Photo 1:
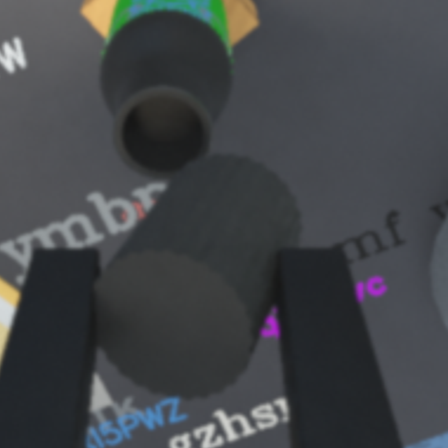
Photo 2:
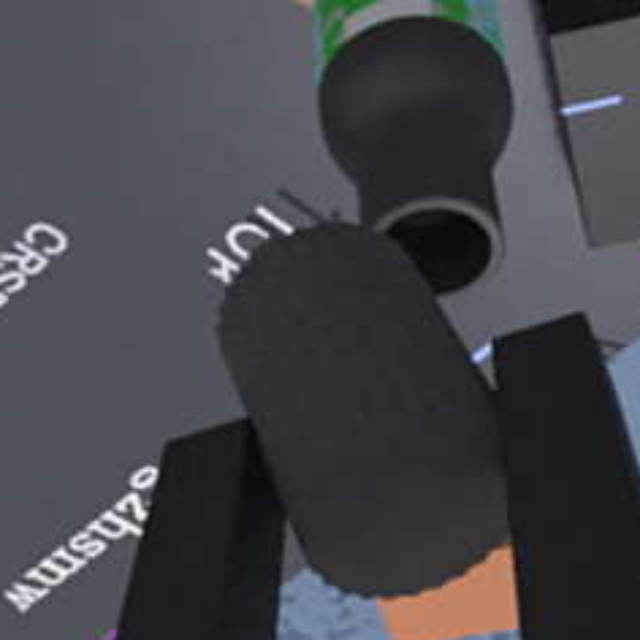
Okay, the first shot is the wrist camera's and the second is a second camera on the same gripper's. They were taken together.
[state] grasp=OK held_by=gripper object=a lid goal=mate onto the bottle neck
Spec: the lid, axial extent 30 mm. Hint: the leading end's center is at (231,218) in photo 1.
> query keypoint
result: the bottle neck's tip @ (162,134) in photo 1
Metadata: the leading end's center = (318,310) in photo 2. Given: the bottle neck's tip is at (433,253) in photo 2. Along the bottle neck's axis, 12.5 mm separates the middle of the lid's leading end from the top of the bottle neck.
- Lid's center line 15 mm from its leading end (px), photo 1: (202,268)
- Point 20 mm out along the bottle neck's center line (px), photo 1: (159,190)
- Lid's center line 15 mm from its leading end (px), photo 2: (365,401)
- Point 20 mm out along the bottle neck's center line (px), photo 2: (449,386)
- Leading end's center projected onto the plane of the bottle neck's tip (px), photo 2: (316,230)
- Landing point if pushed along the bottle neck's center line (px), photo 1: (228,182)

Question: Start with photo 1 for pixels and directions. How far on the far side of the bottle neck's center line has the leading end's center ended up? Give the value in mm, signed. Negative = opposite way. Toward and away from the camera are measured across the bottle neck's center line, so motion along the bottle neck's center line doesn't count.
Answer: 8.6

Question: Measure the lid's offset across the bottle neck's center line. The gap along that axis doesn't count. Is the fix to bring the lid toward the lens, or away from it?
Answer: Toward the lens, 8.6 mm.

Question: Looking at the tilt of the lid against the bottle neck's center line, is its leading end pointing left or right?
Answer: Right

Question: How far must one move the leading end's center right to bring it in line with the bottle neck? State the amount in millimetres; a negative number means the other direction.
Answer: -10.3

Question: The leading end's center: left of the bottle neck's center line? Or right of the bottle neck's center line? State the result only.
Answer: Right

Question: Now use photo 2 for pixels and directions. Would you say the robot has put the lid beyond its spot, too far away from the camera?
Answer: No

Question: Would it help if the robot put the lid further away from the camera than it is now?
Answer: Yes
